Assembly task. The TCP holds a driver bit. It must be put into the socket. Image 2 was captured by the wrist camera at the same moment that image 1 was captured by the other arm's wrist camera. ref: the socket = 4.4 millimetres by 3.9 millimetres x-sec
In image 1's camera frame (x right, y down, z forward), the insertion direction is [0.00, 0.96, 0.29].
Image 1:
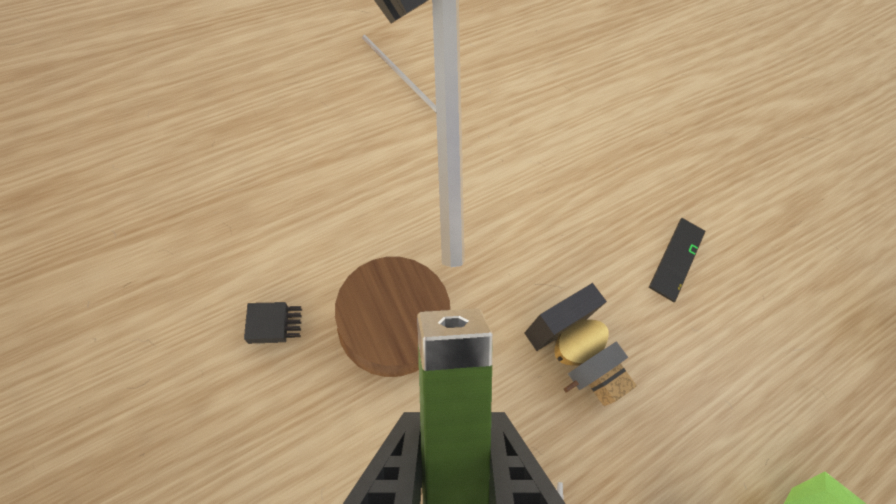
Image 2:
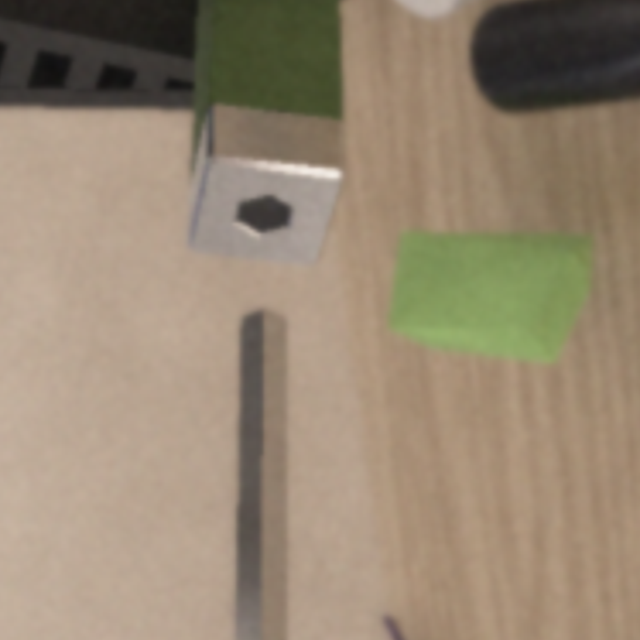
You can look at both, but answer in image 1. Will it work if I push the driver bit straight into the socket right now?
Not yet. Twist the driver bit 10 degrees clockwise, as seen from its back end. Then push it straight in.
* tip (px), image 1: [453, 264]
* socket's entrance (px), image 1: [453, 321]
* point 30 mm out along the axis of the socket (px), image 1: [452, 127]
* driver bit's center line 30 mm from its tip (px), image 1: [447, 53]
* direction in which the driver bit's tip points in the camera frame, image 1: [0.03, 0.95, 0.30]
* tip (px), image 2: [263, 322]
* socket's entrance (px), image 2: [264, 216]
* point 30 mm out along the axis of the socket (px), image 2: [261, 586]
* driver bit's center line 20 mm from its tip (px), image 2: [261, 577]
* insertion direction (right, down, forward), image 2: [0.02, -0.75, 0.66]
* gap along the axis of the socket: 9.6 mm
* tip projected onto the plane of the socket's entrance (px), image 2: [264, 216]
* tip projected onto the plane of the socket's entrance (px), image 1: [453, 321]
